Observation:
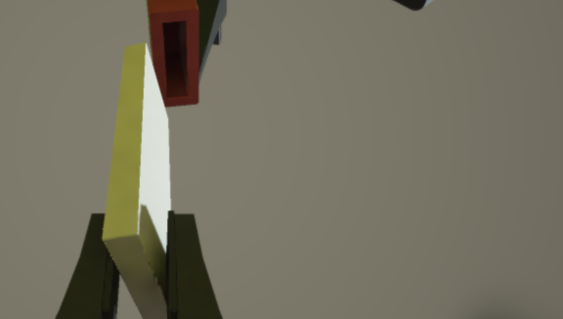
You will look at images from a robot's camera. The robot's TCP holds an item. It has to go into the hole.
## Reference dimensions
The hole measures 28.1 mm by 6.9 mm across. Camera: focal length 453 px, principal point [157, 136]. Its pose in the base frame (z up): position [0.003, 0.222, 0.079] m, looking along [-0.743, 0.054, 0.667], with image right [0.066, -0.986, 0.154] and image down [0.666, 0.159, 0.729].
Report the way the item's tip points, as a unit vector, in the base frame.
[-1.00, -0.06, 0.06]
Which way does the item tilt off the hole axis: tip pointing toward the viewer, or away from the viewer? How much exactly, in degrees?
5° away
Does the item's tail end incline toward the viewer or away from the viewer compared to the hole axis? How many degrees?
5° toward
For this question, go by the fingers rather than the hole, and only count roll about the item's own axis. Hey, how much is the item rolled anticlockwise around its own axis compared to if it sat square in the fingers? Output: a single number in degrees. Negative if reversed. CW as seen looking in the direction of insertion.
14
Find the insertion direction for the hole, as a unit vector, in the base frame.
[-1.00, 0.00, -0.04]
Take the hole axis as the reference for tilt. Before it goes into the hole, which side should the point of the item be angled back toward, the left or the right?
It should be angled back toward the left.
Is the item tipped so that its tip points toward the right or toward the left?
Its tip points toward the right.
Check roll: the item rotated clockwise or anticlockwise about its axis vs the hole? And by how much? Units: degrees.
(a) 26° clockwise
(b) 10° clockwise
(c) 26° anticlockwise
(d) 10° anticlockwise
d
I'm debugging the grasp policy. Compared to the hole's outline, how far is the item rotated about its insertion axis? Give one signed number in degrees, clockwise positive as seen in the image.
-10°
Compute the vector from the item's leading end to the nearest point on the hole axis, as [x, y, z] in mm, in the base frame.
[0.0, -9.4, 0.8]
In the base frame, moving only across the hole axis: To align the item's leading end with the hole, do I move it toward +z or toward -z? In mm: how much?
1 mm +z
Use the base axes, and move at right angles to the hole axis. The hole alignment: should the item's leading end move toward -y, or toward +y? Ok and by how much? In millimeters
9 mm -y
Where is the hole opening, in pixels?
[176, 62]
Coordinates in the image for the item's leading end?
[147, 84]
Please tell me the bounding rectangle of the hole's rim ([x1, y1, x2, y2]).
[162, 21, 188, 98]
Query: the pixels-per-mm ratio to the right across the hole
3.2
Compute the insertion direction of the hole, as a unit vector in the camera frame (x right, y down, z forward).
[-0.07, -0.69, 0.72]
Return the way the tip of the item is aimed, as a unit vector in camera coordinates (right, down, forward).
[0.00, -0.63, 0.77]
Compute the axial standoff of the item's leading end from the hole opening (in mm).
10
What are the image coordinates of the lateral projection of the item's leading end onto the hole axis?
[179, 81]
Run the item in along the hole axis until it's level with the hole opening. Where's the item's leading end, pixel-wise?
[146, 65]
